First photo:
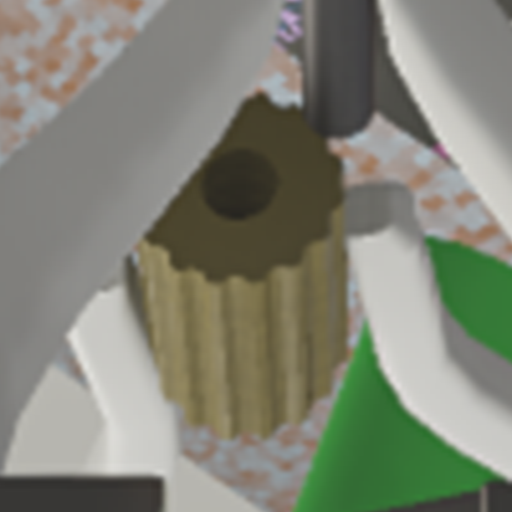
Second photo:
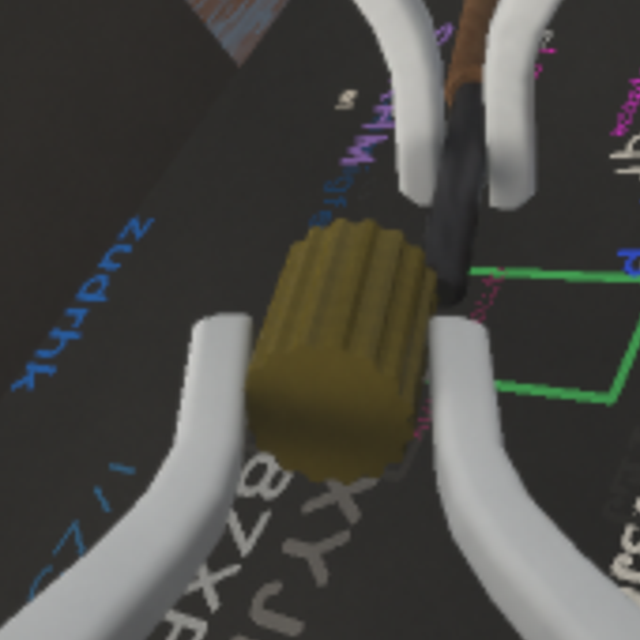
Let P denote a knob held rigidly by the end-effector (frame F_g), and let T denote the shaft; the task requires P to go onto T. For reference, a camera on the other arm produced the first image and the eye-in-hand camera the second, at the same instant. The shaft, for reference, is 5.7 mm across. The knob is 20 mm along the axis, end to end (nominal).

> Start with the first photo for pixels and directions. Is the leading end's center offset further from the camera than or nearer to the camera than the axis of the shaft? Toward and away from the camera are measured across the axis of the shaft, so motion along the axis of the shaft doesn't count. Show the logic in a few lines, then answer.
The first photo: leading end at (239, 183), shaft at (338, 115)
The second photo: leading end at (360, 284), shaft at (439, 292)
Let g be the gap along the axis, d the offset away from the first photo's camera, and s the offset to the right in the first photo
s ≈ -7.9 mm
In the first photo it looks 4.7 mm out along the axis: 0.59 g - 0.81 d - 0.03 s = 4.7
In the second photo it looks 0.8 mm out along the axis: 0.62 g + 0.77 d - 0.11 s = 0.8
Solving: g = 3.5 mm, d = -2.9 mm
=> nearer
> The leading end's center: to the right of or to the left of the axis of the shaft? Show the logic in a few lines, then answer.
Leading end at (239, 183), shaft at (338, 115)
Gap along the axis ≈ 3.5 mm
Pushed straight on, it lands at (237, 155)
Its miss has a component of 102.7 px to the left
Scale that way ≈ 12.95 px/mm
Offset = 102.7 / 12.95 = 7.9 mm
=> left
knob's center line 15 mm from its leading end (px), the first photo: (247, 301)
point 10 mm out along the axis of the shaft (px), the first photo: (340, 194)
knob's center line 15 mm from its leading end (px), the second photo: (335, 379)
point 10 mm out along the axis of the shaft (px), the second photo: (427, 354)
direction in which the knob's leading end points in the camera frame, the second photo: [0.17, -0.41, 0.90]
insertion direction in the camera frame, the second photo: [0.18, -0.42, 0.89]
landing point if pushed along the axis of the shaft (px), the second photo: (365, 264)
